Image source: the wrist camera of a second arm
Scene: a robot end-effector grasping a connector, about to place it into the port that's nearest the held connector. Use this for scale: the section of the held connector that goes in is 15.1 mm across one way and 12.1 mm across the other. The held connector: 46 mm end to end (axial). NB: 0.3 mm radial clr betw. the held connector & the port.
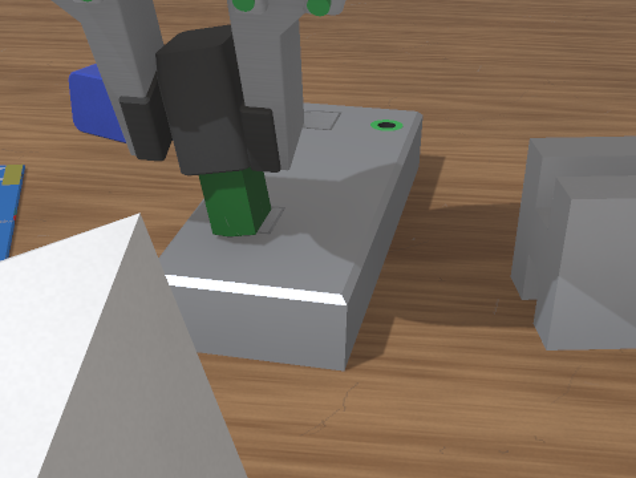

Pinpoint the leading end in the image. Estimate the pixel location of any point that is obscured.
[241, 224]

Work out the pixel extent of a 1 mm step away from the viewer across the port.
1.6

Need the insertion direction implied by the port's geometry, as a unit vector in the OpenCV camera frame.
[0.01, 0.83, 0.56]

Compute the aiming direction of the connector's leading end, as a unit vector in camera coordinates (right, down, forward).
[0.20, 0.83, 0.52]

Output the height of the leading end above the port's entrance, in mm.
3

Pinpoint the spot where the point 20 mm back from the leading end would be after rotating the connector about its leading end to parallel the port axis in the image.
[239, 148]

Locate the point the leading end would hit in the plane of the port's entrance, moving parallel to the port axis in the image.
[241, 233]

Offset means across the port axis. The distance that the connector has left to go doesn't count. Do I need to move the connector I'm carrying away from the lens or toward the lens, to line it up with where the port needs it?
I need to move it away from the lens.

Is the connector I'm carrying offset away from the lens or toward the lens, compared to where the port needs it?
It's offset toward the lens.

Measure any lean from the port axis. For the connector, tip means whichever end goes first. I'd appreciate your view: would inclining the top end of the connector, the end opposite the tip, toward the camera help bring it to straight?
Yes

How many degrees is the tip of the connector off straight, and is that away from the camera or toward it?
2.2°, toward the camera

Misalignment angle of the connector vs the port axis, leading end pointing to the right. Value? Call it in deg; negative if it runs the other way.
+11.0

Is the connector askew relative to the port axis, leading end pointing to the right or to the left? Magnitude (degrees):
11.0° right

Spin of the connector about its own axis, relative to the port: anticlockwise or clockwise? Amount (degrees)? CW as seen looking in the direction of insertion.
0.9° clockwise

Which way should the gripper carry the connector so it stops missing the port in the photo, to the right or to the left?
It should carry it to the right.

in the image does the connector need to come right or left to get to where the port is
right

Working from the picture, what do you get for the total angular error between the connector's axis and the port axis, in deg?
11.2
